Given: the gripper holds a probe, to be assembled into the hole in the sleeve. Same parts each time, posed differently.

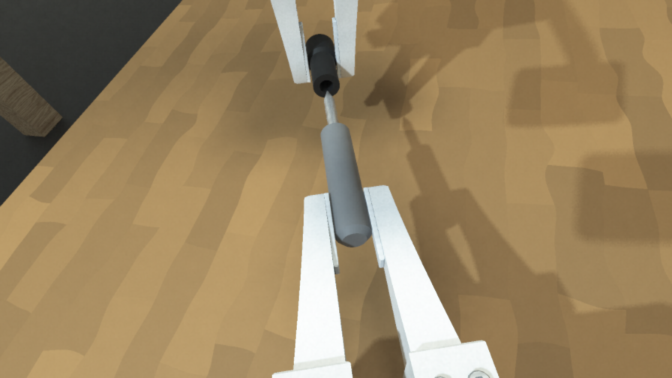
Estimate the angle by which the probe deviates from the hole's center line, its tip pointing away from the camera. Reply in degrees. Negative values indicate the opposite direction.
0.0
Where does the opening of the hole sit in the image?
[326, 86]
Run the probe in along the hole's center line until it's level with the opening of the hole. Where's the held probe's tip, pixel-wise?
[326, 86]
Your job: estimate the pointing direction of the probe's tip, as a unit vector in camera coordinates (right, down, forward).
[-0.13, -0.75, 0.65]

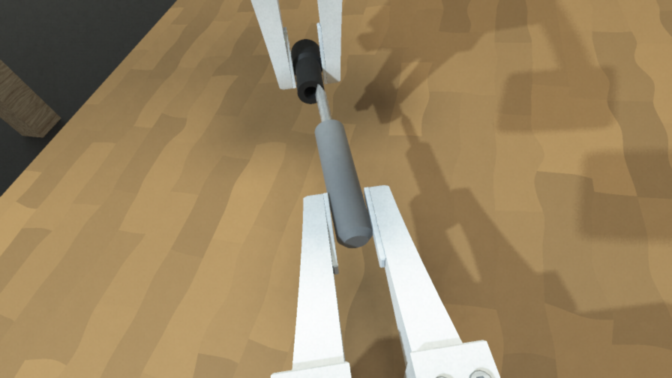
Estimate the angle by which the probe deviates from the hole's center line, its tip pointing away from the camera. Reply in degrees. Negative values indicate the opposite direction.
-4.1
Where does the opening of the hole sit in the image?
[311, 92]
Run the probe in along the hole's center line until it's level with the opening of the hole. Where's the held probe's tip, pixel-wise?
[318, 83]
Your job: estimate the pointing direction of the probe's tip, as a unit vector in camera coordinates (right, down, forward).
[-0.19, -0.79, 0.59]

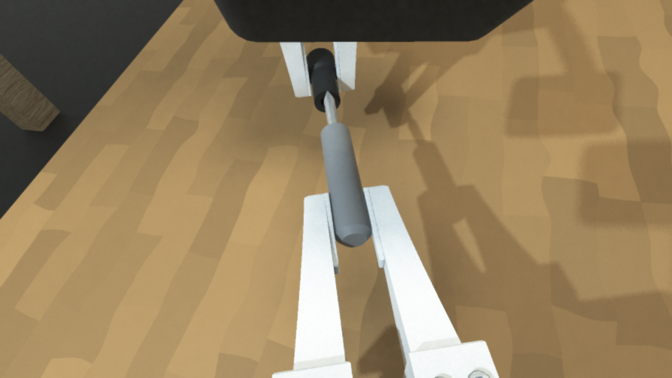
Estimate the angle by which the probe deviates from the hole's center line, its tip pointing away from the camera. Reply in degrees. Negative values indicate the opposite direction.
1.1
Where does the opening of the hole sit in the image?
[327, 102]
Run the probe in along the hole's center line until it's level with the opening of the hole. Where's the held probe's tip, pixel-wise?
[327, 90]
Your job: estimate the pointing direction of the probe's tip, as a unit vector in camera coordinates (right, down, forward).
[-0.13, -0.75, 0.65]

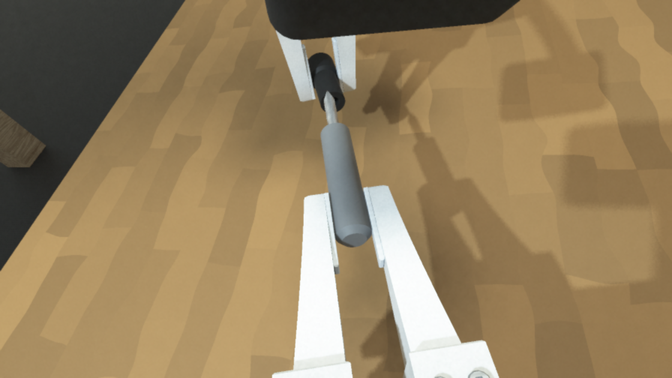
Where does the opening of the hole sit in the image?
[332, 102]
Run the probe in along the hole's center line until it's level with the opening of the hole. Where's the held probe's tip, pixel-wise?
[324, 83]
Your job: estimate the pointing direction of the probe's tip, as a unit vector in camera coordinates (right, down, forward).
[-0.13, -0.75, 0.65]

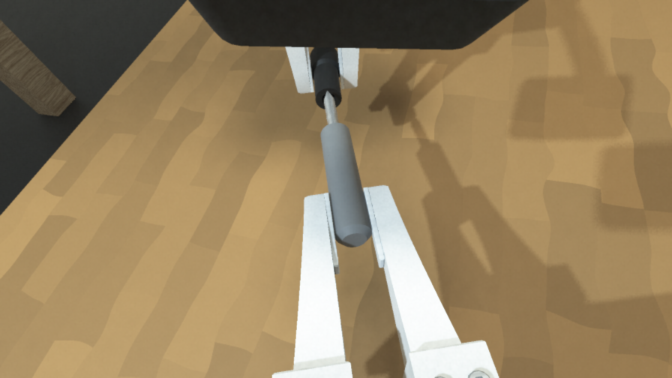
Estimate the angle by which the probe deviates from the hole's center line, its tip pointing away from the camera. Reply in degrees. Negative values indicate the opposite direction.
2.0
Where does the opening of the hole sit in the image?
[328, 99]
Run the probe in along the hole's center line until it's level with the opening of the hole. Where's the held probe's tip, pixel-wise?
[327, 88]
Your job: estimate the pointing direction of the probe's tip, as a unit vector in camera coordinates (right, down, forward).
[-0.13, -0.75, 0.65]

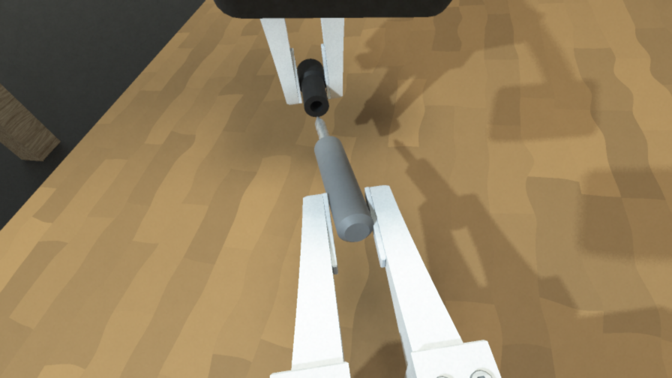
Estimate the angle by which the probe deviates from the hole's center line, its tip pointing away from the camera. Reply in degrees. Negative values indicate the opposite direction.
8.5
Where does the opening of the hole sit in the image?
[316, 106]
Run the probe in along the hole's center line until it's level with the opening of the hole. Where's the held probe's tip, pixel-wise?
[315, 105]
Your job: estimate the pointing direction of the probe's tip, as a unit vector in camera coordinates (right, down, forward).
[-0.20, -0.59, 0.78]

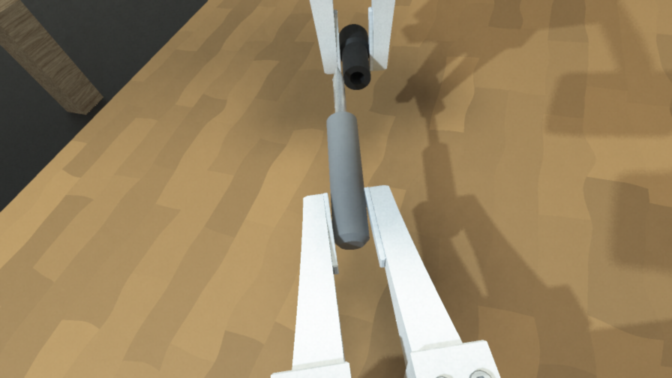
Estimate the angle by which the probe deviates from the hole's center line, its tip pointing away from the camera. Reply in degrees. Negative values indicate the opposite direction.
-11.2
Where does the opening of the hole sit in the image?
[357, 78]
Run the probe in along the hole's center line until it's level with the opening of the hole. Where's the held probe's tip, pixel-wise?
[337, 64]
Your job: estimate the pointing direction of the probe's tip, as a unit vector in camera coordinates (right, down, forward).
[-0.06, -0.87, 0.49]

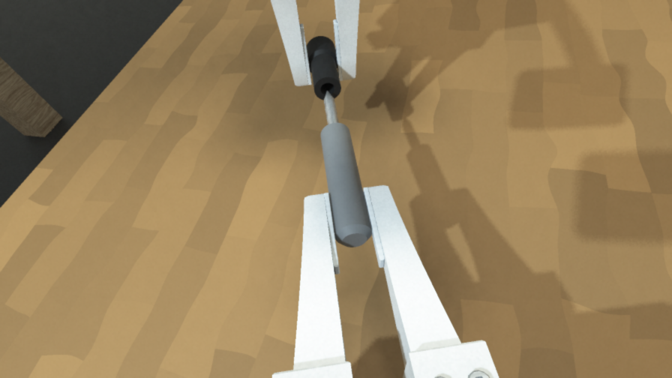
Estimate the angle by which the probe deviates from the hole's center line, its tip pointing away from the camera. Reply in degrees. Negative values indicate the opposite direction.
0.0
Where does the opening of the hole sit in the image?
[327, 89]
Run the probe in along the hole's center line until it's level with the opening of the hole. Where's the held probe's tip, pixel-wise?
[327, 89]
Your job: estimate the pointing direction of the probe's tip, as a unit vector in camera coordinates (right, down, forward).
[-0.13, -0.75, 0.65]
